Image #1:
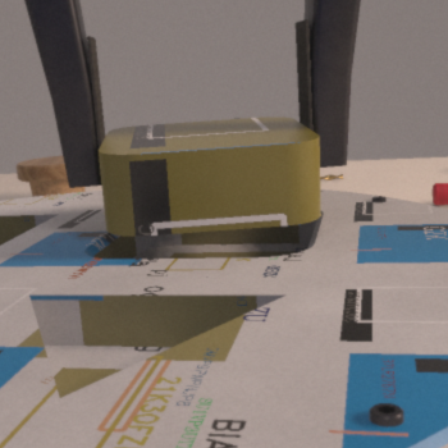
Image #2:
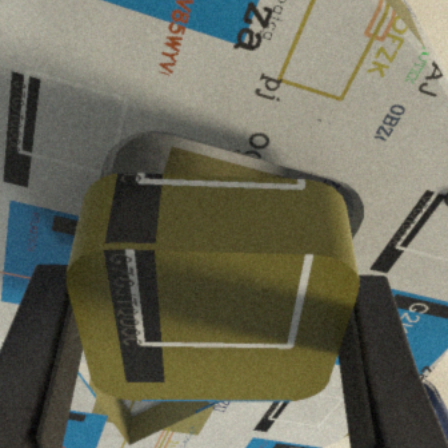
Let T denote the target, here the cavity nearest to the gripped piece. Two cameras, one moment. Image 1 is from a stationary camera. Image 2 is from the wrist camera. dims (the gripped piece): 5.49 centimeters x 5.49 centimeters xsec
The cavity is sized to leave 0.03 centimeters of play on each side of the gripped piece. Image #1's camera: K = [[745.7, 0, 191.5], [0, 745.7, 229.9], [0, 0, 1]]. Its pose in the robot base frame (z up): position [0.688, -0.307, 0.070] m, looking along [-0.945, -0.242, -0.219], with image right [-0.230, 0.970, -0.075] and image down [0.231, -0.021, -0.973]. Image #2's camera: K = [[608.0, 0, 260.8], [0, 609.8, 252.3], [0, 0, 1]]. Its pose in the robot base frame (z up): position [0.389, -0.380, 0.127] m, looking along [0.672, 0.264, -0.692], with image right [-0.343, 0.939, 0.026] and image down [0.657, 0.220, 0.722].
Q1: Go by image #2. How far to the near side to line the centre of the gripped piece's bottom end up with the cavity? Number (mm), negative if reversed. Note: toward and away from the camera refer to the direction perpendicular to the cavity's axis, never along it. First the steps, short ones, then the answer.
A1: Image #2: leading end at (215, 265), cavity at (215, 251)
Image #1: leading end at (209, 205), cavity at (210, 229)
Let g be the gap along the axis, d the offset away from image #2's camera, and s the offset to the right in image #2
s ≈ 0.1 mm
In image #2 it looks 3.4 mm out along the axis: 0.72 g + 0.69 d = 3.4
In image #1 it looks 6.8 mm out along the axis: 0.98 g - 0.22 d + 0.01 s = 6.8
Solving: g = 6.5 mm, d = -1.9 mm
Answer: -1.9
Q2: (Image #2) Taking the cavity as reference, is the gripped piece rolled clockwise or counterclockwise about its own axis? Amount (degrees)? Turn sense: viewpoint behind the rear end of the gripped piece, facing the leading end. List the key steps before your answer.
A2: Across its leading end, its midline runs from (94, 262) to (332, 268)
Matched to the cavity, that would run from (94, 240) to (323, 288)
So it's rolled about 16° counterclockwise
Answer: 16° counterclockwise
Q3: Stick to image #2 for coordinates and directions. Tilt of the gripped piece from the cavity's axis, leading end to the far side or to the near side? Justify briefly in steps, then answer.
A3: If it were straight, the gripped piece would be seen about 47° from end-on
It's seen about 50° from end-on
Its rear end leans 50 - 47 = 3° to the far side, so its leading end points to the near side
Answer: near side
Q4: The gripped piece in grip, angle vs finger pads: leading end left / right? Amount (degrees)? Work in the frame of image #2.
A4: 1° left
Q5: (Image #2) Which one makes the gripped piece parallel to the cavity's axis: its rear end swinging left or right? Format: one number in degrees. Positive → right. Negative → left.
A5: -1
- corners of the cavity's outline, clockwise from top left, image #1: (79, 257), (144, 211), (319, 206), (302, 254)
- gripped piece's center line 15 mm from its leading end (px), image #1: (205, 151)
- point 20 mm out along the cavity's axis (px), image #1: (205, 158)
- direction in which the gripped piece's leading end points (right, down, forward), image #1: [0.06, 0.96, 0.26]
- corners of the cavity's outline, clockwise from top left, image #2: (121, 127), (371, 196), (280, 337), (81, 298)
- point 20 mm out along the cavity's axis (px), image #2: (212, 317)
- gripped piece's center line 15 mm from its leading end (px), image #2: (213, 319)
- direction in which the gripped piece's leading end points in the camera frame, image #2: [-0.03, -0.75, 0.66]
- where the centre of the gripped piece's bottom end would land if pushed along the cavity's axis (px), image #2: (215, 245)
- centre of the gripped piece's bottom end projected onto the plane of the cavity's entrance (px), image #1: (210, 228)
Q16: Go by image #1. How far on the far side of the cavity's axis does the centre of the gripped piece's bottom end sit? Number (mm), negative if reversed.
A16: 2.0
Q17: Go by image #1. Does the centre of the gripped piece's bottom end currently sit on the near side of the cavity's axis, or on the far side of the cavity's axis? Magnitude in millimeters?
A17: 2.0 mm to the far side
